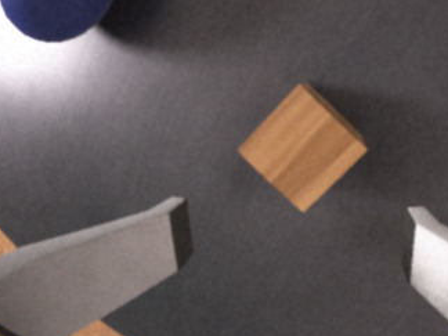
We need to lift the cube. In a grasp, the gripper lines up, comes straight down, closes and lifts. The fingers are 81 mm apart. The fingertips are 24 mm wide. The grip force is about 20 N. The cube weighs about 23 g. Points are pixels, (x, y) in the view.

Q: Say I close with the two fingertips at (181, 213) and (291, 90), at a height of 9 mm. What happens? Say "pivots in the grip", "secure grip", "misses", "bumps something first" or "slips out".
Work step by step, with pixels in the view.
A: Way in: a finger hits the cube at (286, 97).
Answer: bumps something first
